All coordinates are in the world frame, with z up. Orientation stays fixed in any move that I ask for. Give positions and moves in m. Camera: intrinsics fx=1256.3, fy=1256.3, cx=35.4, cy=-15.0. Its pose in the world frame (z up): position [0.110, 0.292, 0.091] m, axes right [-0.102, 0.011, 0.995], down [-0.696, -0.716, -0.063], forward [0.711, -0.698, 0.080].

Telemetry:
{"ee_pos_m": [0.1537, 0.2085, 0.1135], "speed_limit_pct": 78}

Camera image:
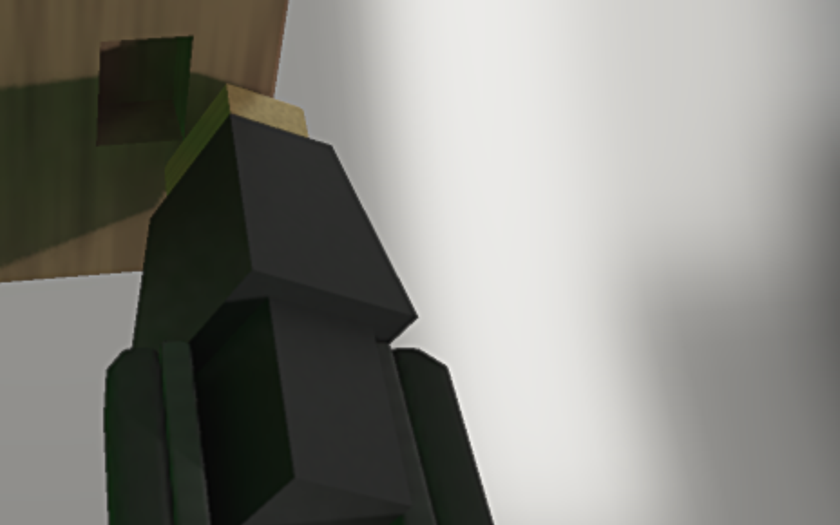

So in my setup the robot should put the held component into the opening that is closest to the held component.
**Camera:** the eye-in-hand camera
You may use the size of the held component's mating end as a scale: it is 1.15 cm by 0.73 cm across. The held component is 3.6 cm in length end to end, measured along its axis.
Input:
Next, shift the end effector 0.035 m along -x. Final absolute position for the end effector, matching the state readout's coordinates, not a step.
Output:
[0.1187, 0.2085, 0.1135]
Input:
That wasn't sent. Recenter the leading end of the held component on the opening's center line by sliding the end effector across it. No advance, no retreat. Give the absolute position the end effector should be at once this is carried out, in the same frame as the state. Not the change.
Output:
[0.1542, 0.2126, 0.1059]
